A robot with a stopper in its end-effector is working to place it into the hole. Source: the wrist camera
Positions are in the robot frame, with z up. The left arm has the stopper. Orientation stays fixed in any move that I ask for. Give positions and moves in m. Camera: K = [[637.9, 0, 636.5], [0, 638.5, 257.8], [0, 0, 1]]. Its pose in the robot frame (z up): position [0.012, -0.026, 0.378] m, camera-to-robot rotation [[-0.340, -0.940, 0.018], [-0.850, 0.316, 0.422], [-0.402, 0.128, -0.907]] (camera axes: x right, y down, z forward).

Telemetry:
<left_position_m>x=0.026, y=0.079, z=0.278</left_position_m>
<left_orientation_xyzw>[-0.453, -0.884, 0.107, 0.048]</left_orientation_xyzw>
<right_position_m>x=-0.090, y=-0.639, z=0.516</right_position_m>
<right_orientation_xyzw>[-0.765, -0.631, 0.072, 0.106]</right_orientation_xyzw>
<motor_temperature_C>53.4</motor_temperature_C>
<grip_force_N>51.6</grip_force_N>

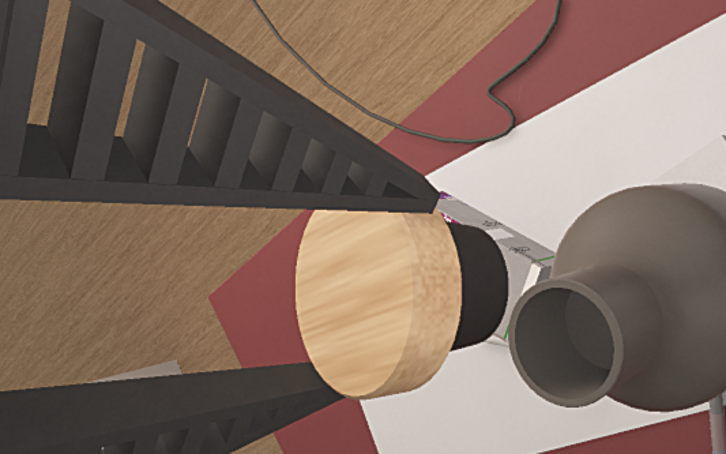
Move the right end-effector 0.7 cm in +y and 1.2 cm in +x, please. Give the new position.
x=-0.078, y=-0.632, z=0.516
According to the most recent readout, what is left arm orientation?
[-0.453, -0.884, 0.107, 0.048]
